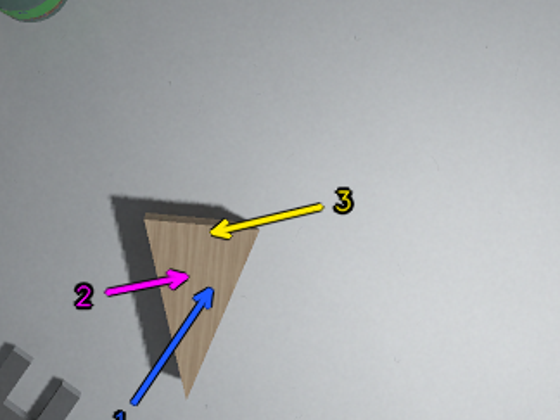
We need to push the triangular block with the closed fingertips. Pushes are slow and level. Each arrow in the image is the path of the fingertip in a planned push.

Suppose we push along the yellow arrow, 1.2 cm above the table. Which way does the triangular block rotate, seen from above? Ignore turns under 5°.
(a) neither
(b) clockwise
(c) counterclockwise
c
